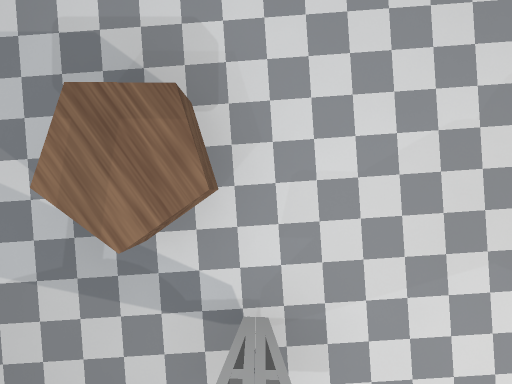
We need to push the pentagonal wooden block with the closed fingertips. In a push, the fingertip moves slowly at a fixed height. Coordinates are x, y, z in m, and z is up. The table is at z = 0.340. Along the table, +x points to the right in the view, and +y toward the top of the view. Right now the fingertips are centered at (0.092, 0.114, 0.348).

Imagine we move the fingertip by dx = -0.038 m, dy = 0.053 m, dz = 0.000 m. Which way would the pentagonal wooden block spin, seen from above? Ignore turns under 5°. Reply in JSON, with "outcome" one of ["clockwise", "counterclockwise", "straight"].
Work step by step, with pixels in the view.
The push goes from (255, 330) to (158, 193).
In the view, it goes mostly up.
The center of mass is at (134, 162). Projected to the push's height, it's at (138, 163).
The push's line passes through the center of mass.
Pushing up, through the center of mass, slides it with almost no turn.
Answer: {"outcome": "straight"}
